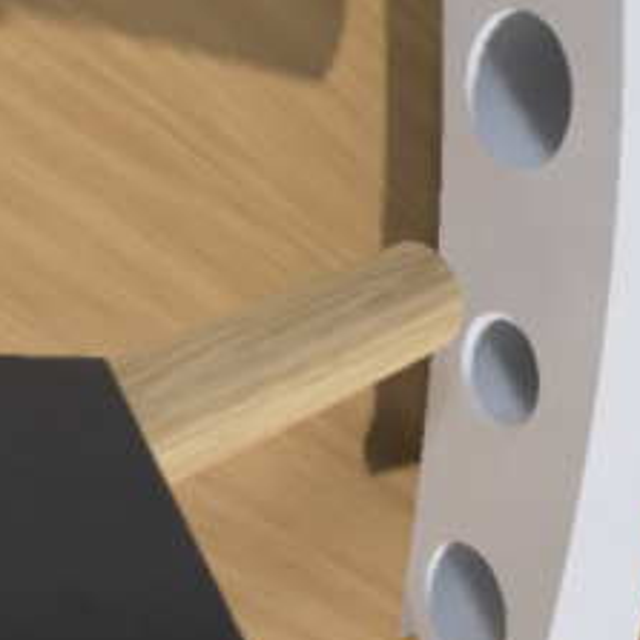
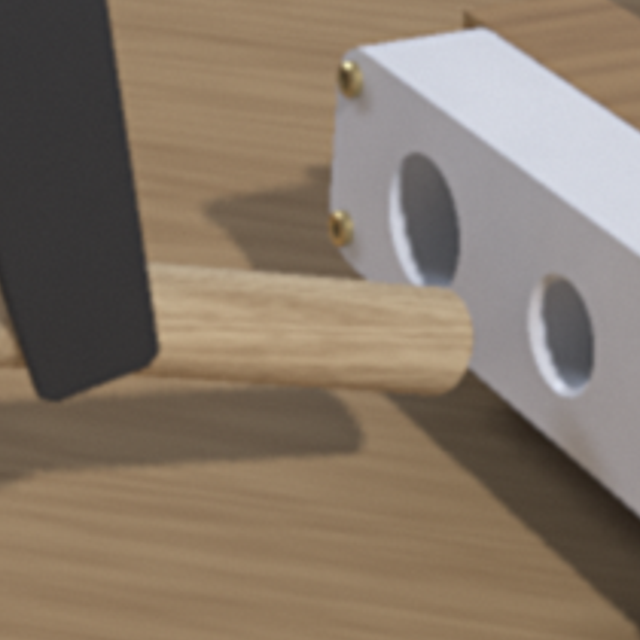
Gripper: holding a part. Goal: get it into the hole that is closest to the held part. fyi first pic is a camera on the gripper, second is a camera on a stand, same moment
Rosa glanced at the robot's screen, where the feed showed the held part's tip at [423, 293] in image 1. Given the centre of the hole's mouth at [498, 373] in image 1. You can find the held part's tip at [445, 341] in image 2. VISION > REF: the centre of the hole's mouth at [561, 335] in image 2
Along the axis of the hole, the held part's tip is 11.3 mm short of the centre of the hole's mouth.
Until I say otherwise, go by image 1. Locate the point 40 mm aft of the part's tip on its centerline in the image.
[205, 393]

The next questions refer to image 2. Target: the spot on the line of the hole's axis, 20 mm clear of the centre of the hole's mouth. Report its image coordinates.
[435, 359]

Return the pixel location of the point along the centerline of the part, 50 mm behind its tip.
[156, 320]

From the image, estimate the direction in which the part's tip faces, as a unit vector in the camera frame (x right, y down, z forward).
[0.86, 0.02, 0.52]

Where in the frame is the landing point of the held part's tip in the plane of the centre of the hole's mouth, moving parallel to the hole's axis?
[514, 328]

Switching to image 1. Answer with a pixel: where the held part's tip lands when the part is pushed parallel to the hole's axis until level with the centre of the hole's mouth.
[486, 282]

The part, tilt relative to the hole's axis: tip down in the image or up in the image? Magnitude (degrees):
Up, 11°

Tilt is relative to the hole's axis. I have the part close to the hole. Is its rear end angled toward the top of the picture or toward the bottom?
Bottom

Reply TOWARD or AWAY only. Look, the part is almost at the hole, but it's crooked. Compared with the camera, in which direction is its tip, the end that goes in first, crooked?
AWAY

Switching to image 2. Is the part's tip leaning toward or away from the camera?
It's leaning away from the camera.

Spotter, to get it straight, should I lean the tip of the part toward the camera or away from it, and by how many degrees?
Toward the camera, 13°
